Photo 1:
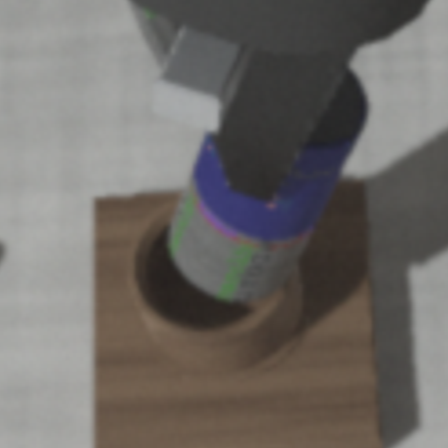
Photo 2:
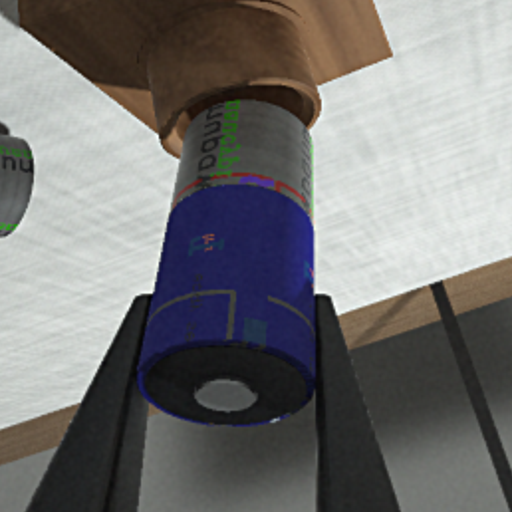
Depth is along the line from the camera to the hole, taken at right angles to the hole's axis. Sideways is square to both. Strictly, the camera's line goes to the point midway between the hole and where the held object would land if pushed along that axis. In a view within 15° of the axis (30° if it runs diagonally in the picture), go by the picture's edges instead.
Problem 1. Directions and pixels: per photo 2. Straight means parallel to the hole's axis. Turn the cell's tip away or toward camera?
toward

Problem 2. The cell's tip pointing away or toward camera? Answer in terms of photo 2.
away

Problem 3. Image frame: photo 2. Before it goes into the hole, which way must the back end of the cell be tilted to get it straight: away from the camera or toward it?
The back end must be tilted 21° away from the camera.

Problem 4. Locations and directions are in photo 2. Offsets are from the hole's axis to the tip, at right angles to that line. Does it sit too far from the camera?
No.

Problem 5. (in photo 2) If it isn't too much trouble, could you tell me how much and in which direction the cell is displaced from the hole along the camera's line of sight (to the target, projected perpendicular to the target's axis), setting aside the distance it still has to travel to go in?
6.0 mm toward the camera

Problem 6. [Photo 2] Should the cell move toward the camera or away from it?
away

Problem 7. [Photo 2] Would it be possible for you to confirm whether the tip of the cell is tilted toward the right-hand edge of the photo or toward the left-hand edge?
It is tilted toward the right-hand edge.

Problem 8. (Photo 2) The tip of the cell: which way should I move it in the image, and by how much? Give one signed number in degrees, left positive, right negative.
13°

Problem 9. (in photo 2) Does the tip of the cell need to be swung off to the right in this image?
No.
